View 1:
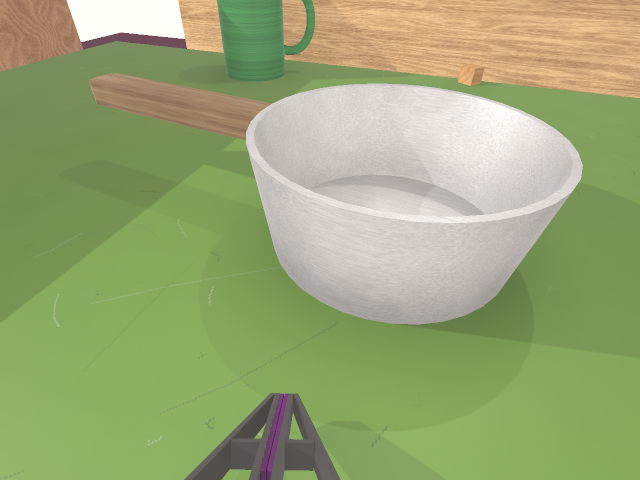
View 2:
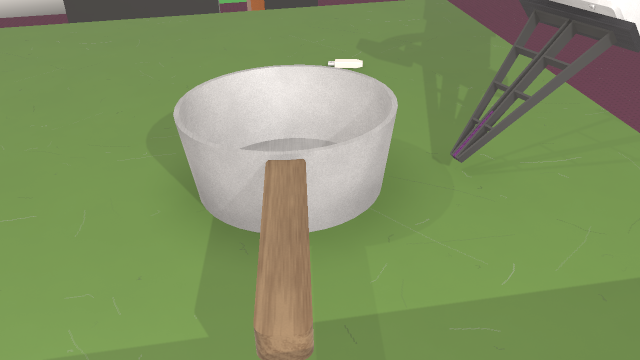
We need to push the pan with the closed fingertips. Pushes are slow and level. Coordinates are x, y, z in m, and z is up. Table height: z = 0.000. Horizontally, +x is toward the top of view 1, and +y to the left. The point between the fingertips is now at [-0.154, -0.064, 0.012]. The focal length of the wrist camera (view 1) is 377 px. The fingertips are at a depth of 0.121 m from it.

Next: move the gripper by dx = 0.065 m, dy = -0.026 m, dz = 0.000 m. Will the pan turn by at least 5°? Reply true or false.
false

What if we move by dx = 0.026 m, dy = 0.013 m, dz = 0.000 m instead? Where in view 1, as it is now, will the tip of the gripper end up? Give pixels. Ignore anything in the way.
[254, 335]
